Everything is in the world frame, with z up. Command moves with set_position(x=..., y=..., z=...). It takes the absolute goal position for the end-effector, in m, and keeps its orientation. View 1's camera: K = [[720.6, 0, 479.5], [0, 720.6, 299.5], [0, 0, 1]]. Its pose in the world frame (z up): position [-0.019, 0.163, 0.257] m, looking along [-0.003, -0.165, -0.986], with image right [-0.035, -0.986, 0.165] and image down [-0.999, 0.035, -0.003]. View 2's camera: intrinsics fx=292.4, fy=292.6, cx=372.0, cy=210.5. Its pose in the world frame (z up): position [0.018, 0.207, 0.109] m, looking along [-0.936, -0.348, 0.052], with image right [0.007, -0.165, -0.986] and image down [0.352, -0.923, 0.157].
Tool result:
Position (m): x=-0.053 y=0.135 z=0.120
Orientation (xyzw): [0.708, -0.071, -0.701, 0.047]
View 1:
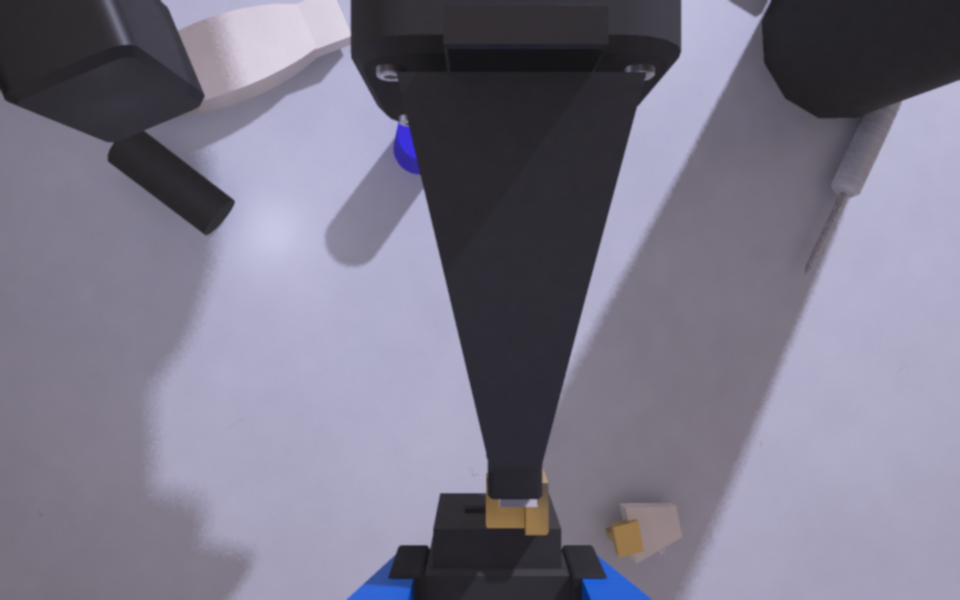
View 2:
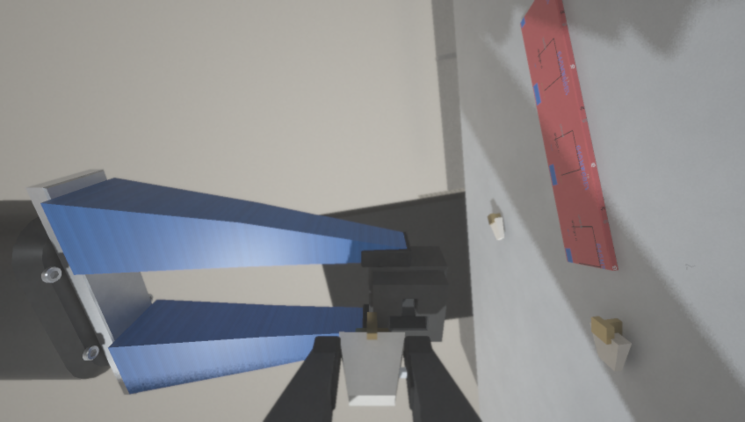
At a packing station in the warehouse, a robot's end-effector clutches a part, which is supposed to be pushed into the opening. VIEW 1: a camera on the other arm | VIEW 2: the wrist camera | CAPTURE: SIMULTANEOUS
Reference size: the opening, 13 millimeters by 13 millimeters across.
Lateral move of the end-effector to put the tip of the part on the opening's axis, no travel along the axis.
set_position(x=-0.053, y=0.136, z=0.107)
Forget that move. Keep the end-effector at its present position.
set_position(x=-0.053, y=0.135, z=0.120)
